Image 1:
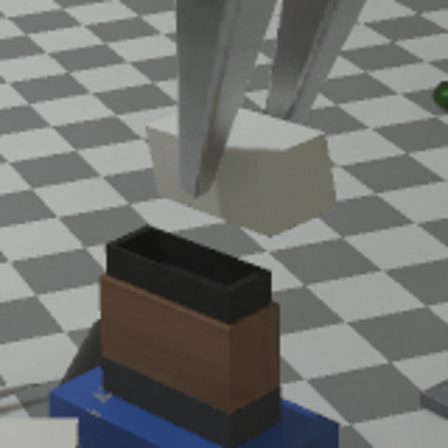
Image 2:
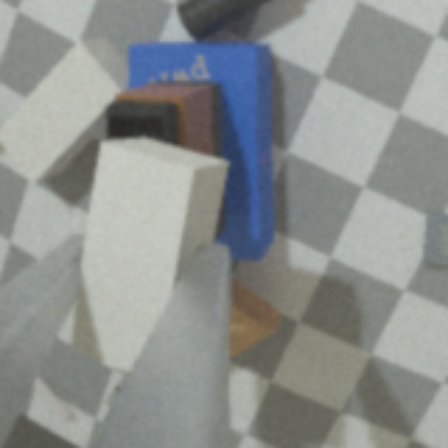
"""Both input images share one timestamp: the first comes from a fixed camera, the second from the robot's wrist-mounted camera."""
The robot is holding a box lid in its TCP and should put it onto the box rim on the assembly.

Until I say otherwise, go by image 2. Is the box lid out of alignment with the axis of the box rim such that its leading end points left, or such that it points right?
Right
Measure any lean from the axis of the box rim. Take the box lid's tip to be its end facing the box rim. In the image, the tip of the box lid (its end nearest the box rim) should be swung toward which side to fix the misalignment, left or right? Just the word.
left
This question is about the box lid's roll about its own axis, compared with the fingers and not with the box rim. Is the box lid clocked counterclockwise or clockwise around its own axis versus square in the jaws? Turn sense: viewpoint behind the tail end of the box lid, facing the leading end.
Clockwise
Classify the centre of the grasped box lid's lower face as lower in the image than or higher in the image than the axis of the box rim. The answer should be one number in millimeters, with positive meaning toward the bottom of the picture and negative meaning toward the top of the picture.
10.1
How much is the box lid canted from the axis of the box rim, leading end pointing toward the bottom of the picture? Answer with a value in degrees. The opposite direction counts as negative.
8
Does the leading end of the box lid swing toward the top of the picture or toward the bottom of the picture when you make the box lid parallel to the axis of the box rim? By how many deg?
8° up
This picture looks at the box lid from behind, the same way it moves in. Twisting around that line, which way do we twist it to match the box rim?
Counterclockwise.
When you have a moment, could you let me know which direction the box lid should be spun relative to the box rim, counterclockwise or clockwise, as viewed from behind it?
Counterclockwise
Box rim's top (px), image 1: (186, 257)
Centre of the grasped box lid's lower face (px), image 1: (245, 202)
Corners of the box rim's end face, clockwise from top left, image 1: (105, 244), (147, 224), (271, 270), (228, 292)
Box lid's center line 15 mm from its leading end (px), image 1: (235, 150)
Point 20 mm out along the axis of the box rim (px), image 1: (184, 189)
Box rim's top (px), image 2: (139, 189)
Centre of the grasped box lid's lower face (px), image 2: (167, 248)
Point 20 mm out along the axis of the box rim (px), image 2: (108, 210)
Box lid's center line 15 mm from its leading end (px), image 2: (139, 259)
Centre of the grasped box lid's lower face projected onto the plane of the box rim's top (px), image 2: (186, 229)
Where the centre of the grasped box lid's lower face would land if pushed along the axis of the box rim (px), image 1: (245, 252)
